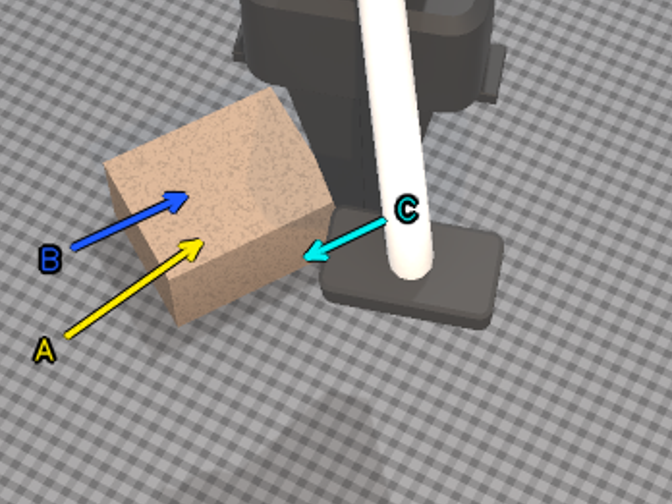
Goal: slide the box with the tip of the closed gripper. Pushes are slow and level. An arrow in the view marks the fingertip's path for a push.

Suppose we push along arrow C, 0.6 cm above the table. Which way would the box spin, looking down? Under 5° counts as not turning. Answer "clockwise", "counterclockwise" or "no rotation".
clockwise

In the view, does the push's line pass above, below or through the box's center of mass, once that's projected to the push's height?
Below it

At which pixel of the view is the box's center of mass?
[224, 206]

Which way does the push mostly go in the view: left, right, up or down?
left
